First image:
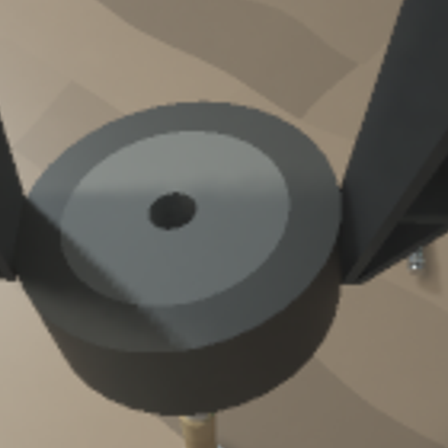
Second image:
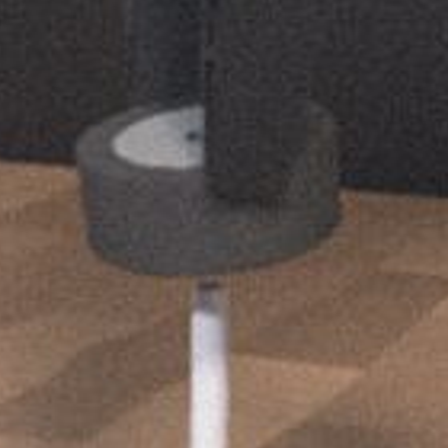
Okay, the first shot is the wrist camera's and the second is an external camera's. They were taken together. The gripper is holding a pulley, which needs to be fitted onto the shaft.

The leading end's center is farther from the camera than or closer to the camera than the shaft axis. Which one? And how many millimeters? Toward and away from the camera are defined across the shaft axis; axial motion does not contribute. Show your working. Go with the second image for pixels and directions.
The second image: leading end at (214, 229), shaft at (210, 285)
The first image: leading end at (192, 286), shaft at (184, 308)
Let g be the gap along the axis, d the offset away from the second image's camera, and s the offset to the right in the second image
s ≈ 0.6 mm
In the second image it looks 11.3 mm out along the axis: 0.97 g + 0.23 d = 11.3
In the first image it looks 1.9 mm across the axis (right is positive): 0.93 d - 0.37 s = 1.9
Solving: g = 11.1 mm, d = 2.3 mm
Answer: farther, 2.3 mm
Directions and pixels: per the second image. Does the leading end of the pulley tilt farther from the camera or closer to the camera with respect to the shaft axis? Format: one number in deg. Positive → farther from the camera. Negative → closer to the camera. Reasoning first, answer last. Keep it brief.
If it were straight, the pulley would be seen about 78° from end-on
It's seen about 69° from end-on
Its top leans 78 - 69 = 9° closer to the camera, so its leading end points farther from the camera
Answer: 9
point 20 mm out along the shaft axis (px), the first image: (178, 255)
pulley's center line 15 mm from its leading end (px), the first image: (177, 231)
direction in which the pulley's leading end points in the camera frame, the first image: [0.17, 0.58, 0.80]
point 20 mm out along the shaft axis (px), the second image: (211, 187)
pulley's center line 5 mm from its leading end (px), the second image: (211, 206)
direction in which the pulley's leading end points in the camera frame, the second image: [0.13, 0.90, 0.41]
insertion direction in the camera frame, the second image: [0.01, 0.96, 0.28]
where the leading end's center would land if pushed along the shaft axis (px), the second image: (213, 282)
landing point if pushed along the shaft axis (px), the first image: (195, 314)
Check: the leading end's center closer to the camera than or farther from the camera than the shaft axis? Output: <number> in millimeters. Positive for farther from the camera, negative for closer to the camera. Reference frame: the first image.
-1.4
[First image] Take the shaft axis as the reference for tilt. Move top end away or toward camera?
toward
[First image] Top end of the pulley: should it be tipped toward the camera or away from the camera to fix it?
toward
